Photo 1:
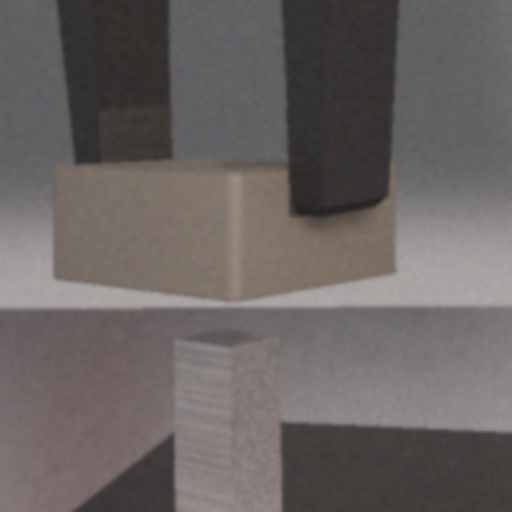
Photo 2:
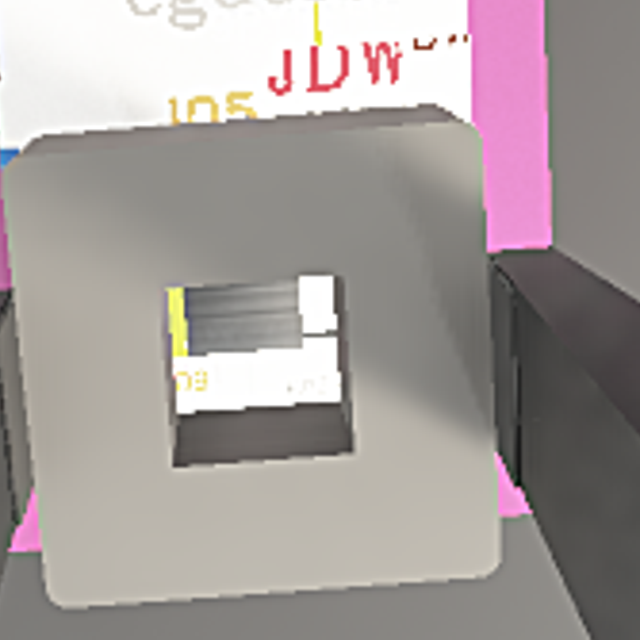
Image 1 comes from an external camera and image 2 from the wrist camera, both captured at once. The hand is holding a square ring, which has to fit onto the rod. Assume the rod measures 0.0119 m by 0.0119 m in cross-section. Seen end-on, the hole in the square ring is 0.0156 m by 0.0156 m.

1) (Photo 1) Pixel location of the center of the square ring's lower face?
(226, 276)

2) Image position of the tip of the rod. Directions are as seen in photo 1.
(227, 337)

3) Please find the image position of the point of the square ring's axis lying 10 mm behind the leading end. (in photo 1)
(226, 212)

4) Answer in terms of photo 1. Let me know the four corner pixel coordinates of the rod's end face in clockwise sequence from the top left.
(174, 339), (225, 328), (279, 336), (229, 347)

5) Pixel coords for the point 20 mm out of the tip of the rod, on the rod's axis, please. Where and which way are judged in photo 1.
(226, 212)

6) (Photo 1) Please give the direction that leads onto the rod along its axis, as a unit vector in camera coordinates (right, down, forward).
[0.01, 1.00, -0.06]

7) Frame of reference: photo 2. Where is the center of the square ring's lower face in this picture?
(253, 327)

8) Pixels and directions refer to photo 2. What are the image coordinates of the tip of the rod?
(241, 295)

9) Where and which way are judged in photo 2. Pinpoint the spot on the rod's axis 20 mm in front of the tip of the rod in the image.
(243, 342)

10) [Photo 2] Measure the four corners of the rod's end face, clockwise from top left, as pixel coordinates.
(178, 242), (296, 233), (304, 348), (188, 356)

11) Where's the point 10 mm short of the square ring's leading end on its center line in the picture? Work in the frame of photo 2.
(255, 351)

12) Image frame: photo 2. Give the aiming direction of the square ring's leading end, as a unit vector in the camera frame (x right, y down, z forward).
[0.00, -0.22, 0.98]

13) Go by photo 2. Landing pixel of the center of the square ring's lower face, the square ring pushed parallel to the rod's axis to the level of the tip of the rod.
(251, 304)

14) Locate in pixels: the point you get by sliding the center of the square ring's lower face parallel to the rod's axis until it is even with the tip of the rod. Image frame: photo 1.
(227, 339)

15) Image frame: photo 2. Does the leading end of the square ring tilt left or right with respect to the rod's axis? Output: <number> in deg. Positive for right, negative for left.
-0.2

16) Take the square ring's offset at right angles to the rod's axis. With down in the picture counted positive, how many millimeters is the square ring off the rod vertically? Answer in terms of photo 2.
1 mm

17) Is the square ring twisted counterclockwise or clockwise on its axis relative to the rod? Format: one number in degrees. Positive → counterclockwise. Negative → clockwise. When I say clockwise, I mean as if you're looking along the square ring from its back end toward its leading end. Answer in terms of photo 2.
0.0

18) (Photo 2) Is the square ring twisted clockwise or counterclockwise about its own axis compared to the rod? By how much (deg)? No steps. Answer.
0.0°

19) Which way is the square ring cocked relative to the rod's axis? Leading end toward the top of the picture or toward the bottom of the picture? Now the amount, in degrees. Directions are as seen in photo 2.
0.5° down

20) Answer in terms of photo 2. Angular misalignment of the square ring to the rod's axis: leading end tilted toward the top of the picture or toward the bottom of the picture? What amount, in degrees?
0.5° down

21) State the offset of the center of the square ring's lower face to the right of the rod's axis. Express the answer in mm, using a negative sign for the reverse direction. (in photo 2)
1
